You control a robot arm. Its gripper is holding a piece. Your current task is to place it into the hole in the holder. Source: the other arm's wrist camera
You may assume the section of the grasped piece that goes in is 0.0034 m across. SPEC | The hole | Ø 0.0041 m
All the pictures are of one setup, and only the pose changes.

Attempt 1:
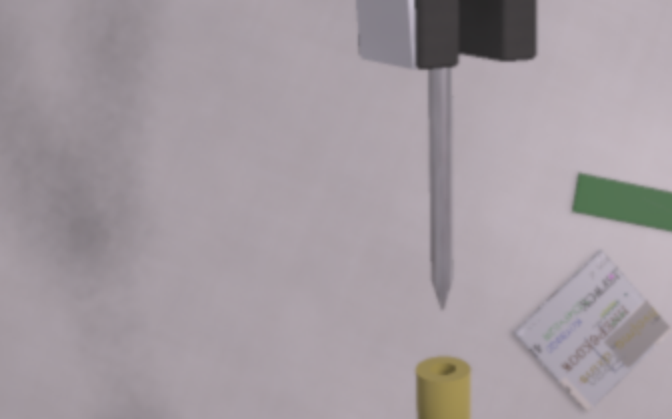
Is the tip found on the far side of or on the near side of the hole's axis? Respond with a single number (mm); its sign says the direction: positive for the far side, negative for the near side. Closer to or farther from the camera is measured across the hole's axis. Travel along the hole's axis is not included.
0.0
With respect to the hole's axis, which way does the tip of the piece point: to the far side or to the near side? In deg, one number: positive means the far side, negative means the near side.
0
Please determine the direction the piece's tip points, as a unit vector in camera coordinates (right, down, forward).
[0.01, 0.96, 0.29]

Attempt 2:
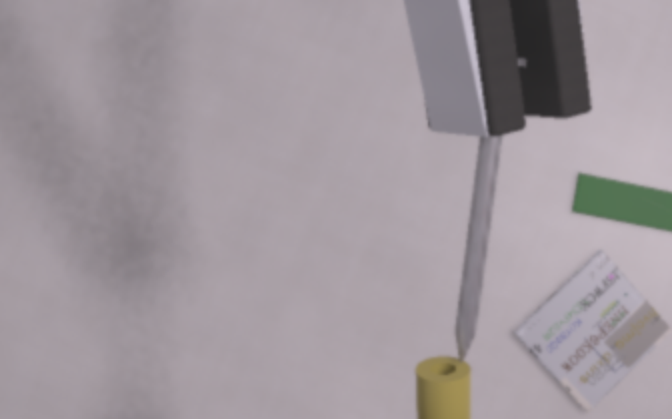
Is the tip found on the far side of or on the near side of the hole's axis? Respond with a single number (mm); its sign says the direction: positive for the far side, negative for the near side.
1.8
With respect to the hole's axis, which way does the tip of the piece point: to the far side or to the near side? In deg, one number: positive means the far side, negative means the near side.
-6
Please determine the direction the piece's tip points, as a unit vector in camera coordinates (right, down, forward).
[-0.12, 0.97, 0.19]

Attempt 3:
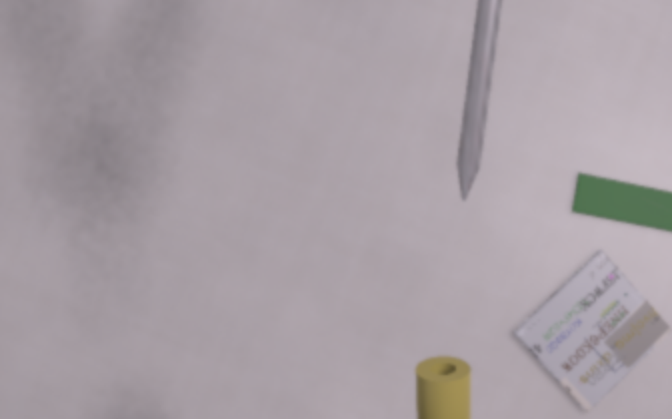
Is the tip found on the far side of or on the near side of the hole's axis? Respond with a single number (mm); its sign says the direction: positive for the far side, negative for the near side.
-3.0
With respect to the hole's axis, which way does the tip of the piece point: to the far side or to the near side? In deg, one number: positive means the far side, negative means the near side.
-5
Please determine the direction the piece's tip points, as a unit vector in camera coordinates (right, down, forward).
[-0.12, 0.97, 0.20]

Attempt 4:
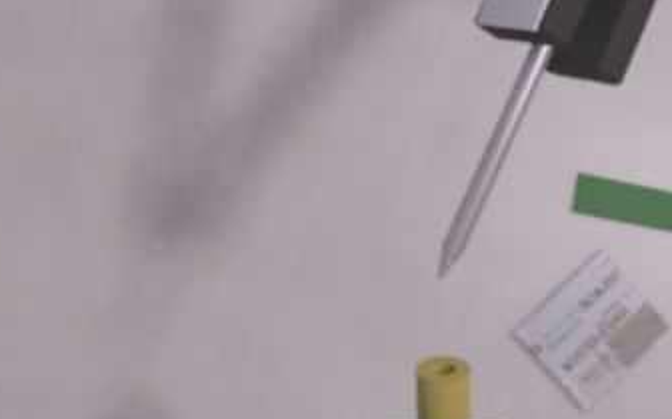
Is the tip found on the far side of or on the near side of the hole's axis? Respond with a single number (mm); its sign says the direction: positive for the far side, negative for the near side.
2.4
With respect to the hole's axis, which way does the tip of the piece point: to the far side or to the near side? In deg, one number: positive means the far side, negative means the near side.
-18
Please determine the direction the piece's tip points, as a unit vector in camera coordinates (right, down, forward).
[-0.41, 0.91, -0.02]

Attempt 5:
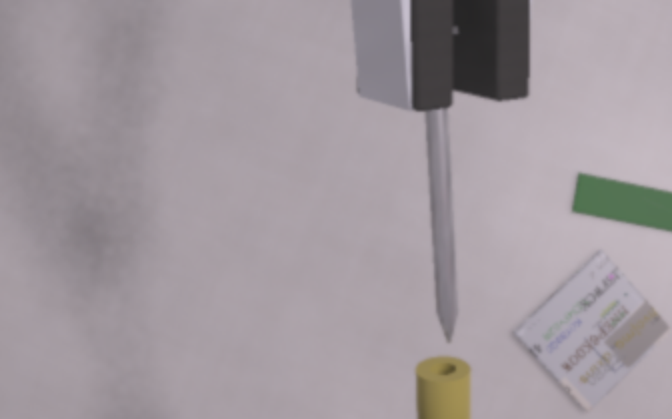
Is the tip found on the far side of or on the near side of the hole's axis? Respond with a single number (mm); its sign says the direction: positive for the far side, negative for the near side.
0.6
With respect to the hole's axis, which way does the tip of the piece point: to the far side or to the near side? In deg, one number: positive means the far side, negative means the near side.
-4
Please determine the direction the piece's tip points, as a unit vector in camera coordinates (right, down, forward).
[0.05, 0.97, 0.22]

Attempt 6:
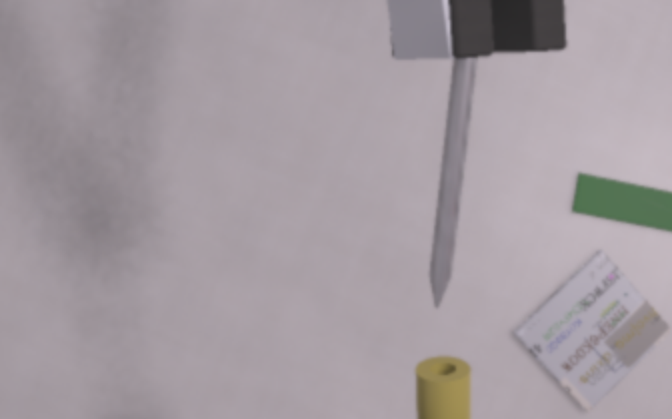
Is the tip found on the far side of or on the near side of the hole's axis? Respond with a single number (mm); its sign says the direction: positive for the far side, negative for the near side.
-0.8
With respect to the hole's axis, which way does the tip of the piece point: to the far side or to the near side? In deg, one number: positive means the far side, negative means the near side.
-2
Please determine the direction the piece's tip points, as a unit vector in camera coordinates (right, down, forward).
[-0.11, 0.96, 0.25]

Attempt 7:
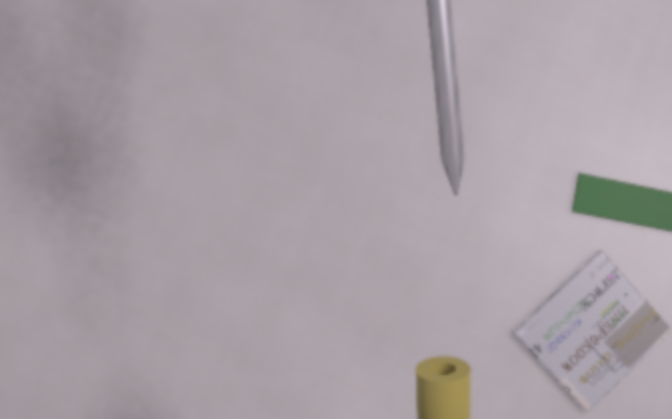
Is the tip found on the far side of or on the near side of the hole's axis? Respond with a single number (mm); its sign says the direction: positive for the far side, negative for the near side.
-3.1
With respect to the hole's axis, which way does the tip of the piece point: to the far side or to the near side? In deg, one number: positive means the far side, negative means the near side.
-7
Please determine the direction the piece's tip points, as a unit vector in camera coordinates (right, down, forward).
[0.09, 0.98, 0.16]

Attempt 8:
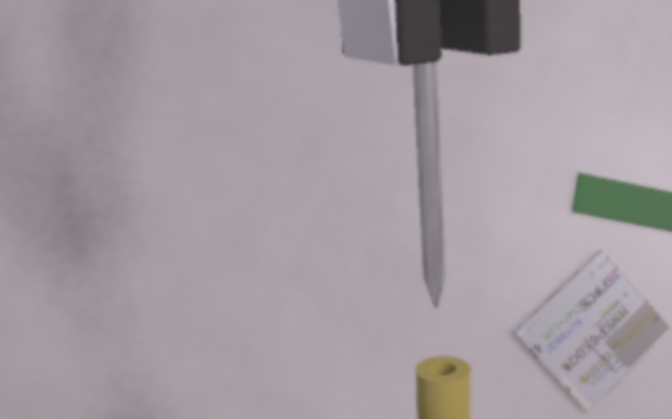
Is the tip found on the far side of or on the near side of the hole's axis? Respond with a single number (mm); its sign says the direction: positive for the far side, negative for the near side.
-1.0
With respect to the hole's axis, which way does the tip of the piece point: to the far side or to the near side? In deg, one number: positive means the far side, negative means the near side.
0
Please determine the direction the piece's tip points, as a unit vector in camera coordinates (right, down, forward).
[0.04, 0.96, 0.29]
